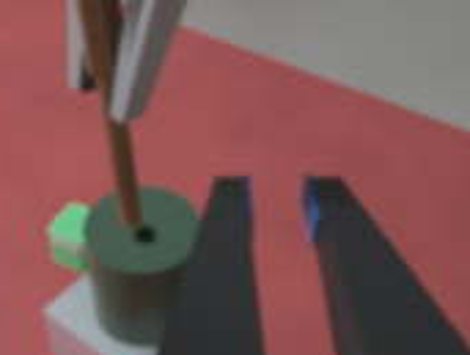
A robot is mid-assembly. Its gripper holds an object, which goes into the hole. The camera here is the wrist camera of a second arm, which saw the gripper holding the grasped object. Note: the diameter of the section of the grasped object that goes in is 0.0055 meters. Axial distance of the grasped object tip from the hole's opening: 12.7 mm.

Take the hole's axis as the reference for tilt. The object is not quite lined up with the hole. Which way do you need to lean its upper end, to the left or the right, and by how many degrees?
To the right, 4°
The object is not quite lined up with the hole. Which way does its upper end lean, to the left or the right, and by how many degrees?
To the left, 4°
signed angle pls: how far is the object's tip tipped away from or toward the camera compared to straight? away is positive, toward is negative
-2°
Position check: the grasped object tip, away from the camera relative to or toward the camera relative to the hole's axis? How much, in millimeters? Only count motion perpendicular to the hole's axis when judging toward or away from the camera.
7.0 mm toward
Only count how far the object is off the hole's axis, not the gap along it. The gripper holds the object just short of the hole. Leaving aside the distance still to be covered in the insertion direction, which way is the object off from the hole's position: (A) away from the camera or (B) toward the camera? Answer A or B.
B
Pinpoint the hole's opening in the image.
(146, 234)
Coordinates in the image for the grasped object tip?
(131, 221)
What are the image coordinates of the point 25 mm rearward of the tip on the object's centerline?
(119, 140)
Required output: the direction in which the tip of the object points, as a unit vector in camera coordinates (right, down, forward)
[0.04, 0.73, 0.69]
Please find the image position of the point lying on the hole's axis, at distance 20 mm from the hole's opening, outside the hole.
(144, 179)
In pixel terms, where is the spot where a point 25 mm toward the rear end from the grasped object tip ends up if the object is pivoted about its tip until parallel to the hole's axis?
(127, 142)
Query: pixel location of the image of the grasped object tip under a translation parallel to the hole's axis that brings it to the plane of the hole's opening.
(133, 255)
